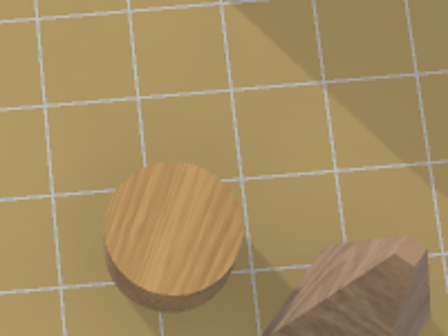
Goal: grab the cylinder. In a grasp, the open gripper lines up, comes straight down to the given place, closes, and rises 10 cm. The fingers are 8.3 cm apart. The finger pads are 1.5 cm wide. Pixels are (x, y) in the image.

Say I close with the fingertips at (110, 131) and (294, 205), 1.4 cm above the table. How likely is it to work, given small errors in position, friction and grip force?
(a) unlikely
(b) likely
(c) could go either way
a
